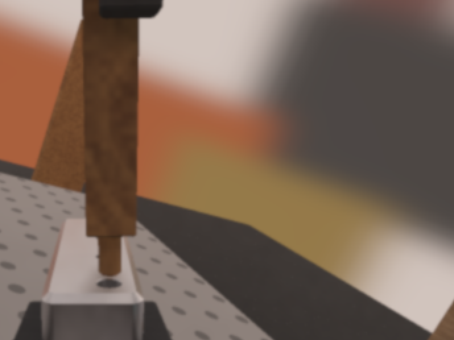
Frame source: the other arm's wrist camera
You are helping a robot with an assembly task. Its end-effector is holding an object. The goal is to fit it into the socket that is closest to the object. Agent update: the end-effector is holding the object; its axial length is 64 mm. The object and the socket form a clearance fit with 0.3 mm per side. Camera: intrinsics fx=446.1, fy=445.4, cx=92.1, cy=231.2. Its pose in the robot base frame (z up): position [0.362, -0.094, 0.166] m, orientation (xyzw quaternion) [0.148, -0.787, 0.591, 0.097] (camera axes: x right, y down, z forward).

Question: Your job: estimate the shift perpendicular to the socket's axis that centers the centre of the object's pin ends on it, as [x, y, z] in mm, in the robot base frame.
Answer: [0.3, -1.8, -0.1]
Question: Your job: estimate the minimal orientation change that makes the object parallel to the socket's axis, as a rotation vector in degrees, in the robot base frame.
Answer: [0, -1, 0]
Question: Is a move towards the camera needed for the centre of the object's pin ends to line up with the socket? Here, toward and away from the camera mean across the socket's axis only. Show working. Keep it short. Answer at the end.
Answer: Tip at (108, 259), socket at (107, 268)
Gap along the axis ≈ 3.0 mm
Pushed straight in, it lands at (108, 270)
Its miss has a component of 2.6 px towards the camera
Scale that way ≈ 1.41 px/mm
Offset = 2.6 / 1.41 = 1.8 mm
Answer: No
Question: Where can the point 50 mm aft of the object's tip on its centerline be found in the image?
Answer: (107, 31)
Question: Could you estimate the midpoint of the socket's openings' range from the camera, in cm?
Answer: 10.9 cm
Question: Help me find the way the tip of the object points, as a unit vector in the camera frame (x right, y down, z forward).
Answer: [0.01, 0.96, 0.26]
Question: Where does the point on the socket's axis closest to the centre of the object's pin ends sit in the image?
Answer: (107, 256)
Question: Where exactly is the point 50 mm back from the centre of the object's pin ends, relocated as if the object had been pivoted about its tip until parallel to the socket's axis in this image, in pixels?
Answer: (110, 31)
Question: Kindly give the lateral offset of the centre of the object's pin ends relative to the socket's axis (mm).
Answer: 1.9 mm
